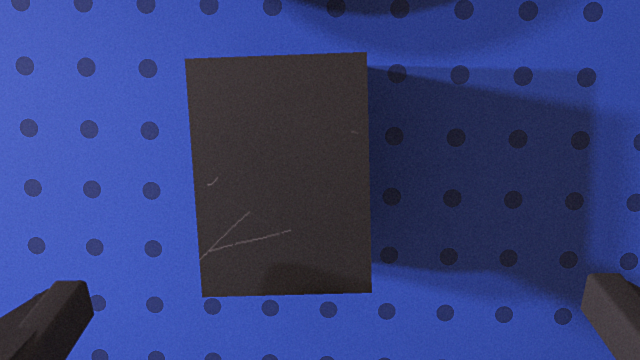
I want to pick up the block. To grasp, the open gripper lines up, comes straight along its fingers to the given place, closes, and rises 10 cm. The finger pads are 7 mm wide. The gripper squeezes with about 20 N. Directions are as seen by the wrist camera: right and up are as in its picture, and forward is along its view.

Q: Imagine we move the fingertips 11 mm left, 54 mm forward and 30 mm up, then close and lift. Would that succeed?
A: Yes.

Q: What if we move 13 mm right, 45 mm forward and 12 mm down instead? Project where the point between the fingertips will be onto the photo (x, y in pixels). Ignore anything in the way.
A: [372, 302]

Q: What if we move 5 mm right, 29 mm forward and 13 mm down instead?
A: [349, 320]
